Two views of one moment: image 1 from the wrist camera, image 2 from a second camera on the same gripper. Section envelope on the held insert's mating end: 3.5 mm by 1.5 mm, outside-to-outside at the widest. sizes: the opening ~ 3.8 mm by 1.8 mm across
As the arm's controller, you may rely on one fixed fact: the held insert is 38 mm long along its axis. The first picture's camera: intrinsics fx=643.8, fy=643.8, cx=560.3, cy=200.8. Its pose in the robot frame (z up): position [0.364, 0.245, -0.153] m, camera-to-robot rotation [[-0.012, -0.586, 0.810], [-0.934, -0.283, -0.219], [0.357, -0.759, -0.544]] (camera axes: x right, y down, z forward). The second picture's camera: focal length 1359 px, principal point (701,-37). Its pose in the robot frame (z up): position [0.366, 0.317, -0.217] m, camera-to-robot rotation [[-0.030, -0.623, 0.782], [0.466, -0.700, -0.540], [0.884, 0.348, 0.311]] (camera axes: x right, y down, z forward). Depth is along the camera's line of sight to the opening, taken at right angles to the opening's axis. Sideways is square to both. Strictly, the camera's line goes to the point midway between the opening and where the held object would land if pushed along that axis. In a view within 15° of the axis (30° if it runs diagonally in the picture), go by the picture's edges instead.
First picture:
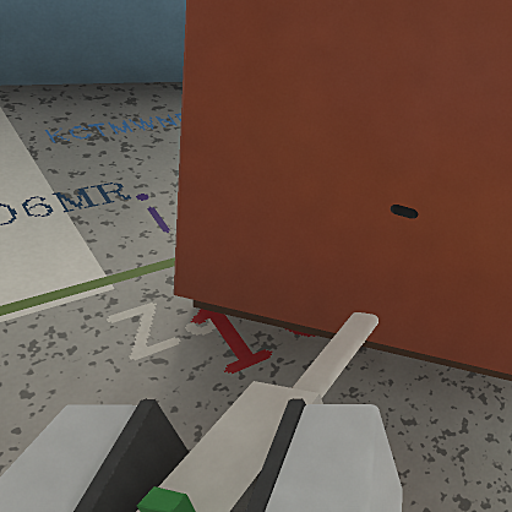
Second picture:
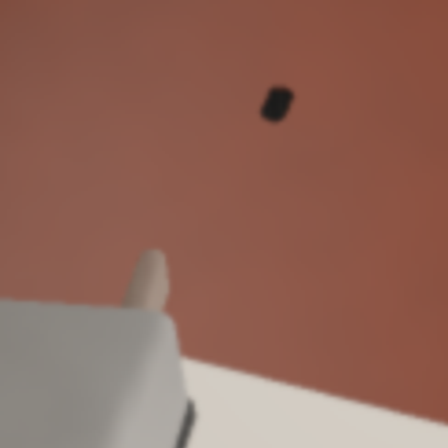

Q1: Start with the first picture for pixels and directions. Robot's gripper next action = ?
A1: Tilt the held insert's rear end 16° to the right, pivoting on its leading end. Roll it 24° clockwise, as seen from its rear end. Shift the held insert 1 mm to the right and 4 mm toward the viewer. Then push it straight in.
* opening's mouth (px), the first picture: (404,211)
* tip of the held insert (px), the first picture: (366,317)
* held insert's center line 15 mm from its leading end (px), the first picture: (290,413)
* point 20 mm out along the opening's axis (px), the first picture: (371,318)
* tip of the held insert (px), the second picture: (154,272)
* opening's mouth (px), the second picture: (277,104)
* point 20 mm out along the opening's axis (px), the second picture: (203,345)
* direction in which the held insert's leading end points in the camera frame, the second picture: [-0.15, -0.40, 0.90]
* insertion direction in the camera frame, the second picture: [-0.03, -0.62, 0.78]
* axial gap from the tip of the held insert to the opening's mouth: 16 mm
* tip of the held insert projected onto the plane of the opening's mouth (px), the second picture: (223,79)
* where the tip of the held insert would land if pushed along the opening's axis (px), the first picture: (393,231)
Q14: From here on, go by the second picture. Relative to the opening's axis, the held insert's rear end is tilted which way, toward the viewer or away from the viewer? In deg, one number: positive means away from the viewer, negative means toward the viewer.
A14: -16
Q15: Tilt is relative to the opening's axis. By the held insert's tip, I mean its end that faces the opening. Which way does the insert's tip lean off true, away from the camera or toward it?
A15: Away
